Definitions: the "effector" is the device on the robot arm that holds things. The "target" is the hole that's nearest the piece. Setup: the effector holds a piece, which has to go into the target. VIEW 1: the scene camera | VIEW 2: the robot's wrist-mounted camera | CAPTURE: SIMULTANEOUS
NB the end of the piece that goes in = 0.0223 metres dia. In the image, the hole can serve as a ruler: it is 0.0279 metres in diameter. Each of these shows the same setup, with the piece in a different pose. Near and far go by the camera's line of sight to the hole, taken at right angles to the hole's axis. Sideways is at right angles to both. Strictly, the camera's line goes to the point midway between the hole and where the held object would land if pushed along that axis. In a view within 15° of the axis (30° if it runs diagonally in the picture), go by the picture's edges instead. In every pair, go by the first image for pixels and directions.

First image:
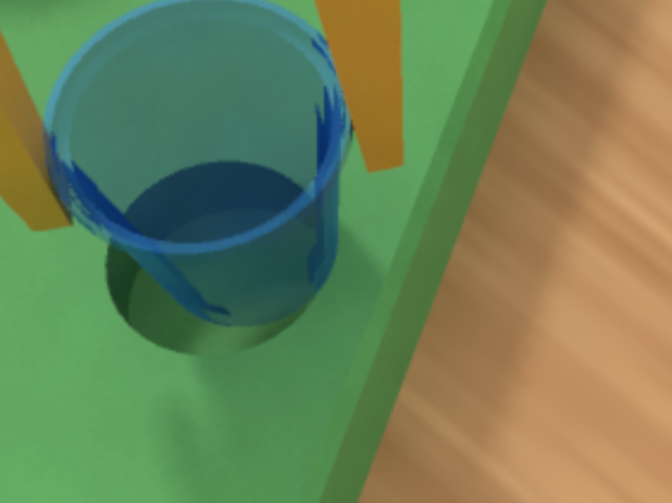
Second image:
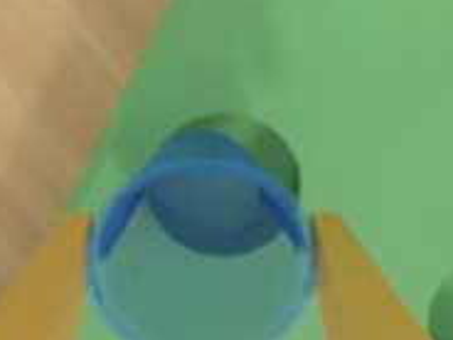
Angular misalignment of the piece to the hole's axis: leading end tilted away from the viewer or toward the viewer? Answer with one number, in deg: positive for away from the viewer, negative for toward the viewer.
0.0

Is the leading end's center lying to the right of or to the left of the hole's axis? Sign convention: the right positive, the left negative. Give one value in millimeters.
+3.9
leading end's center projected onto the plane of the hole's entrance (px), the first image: (248, 248)
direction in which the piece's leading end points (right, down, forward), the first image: [0.01, 0.42, 0.91]

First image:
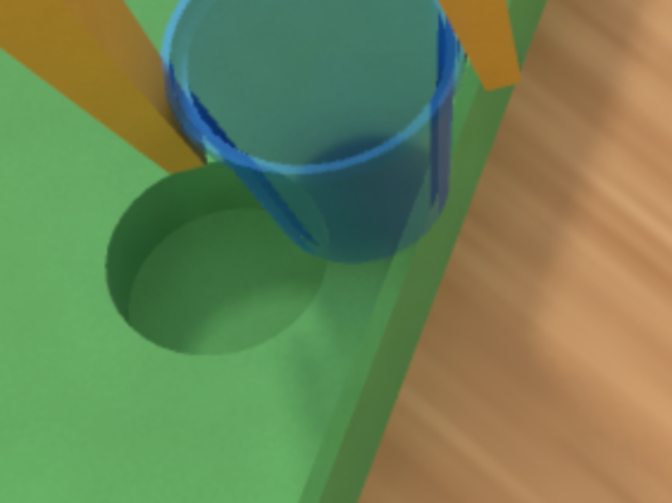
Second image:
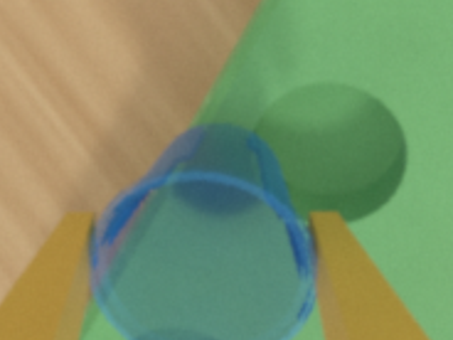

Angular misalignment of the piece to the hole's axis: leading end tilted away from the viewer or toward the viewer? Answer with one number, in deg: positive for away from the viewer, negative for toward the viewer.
-2.6

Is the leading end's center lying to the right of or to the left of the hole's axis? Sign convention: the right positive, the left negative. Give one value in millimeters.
+19.6

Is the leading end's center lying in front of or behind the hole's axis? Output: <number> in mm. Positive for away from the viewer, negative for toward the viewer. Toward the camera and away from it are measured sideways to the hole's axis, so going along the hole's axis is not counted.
+1.4
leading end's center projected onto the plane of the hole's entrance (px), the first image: (363, 196)
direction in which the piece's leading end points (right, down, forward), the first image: [0.04, 0.45, 0.89]

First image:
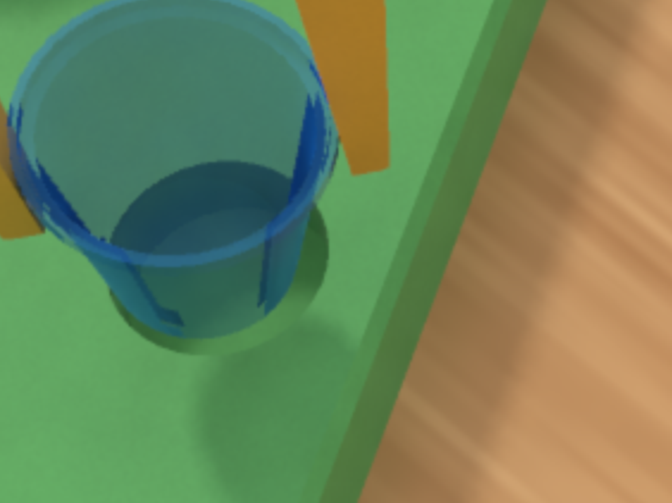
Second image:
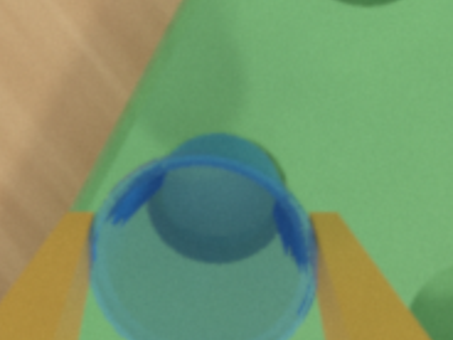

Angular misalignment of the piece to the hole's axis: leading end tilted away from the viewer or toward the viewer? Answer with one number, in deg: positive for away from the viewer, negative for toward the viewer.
+3.3

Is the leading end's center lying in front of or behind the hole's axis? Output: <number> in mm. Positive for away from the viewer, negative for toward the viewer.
-6.6
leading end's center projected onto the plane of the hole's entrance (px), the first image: (223, 303)
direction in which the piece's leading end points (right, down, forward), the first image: [-0.10, 0.40, 0.91]

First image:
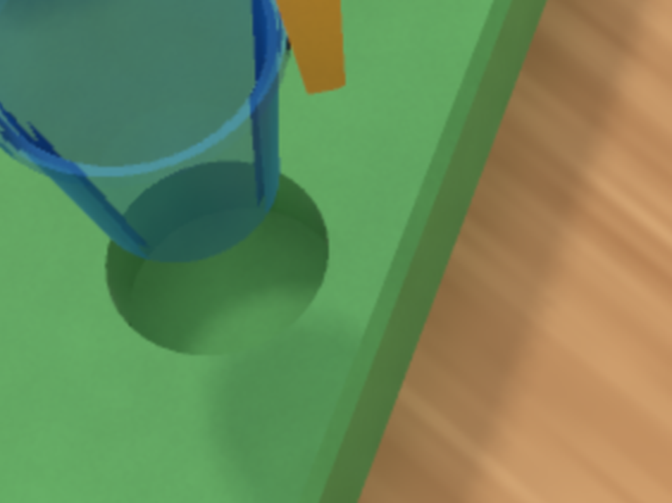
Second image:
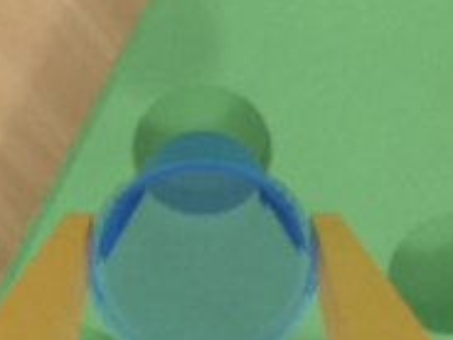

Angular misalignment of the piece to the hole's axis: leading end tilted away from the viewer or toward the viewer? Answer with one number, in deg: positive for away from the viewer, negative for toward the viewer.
0.0

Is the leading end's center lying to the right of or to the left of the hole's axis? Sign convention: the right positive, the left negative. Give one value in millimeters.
0.0

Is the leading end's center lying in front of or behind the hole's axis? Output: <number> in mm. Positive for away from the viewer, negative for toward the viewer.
0.0
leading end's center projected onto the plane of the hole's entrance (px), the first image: (217, 256)
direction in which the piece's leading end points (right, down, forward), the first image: [0.01, 0.42, 0.91]
